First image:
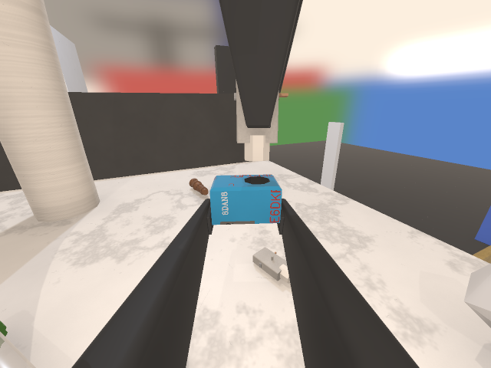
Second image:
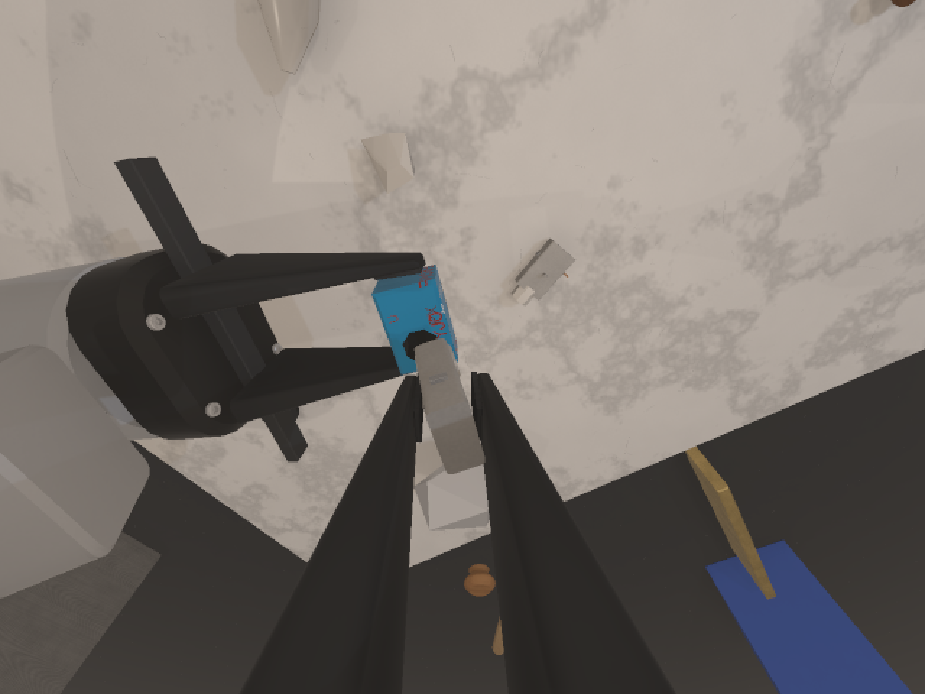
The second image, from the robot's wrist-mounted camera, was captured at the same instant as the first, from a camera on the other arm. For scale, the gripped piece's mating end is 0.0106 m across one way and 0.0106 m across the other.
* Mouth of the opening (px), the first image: (256, 180)
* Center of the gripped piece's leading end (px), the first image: (256, 160)
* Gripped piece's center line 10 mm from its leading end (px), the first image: (256, 137)
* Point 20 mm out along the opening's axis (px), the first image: (257, 132)
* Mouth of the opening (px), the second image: (421, 346)
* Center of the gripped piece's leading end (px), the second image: (434, 356)
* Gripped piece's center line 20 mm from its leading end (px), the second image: (445, 394)
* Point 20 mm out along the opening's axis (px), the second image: (418, 382)
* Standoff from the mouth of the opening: 7.9 mm
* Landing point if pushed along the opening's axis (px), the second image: (434, 343)
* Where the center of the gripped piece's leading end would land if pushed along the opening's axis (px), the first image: (256, 177)
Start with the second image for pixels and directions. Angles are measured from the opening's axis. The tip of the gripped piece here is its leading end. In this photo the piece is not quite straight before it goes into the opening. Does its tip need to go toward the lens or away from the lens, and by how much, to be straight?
Toward the lens, 2.4°
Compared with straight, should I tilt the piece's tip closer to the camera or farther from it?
Closer to the camera.
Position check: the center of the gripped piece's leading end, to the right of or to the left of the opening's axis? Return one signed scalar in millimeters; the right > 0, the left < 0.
4.0
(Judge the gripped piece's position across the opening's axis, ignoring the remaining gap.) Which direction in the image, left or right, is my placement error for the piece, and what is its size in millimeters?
Right, 4.0 mm
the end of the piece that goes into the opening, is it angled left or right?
left
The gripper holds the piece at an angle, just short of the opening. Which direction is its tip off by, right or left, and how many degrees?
Left, 8.0 degrees
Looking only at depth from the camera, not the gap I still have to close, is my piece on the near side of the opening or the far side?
It's on the near side.
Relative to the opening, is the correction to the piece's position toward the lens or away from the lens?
Away from the lens
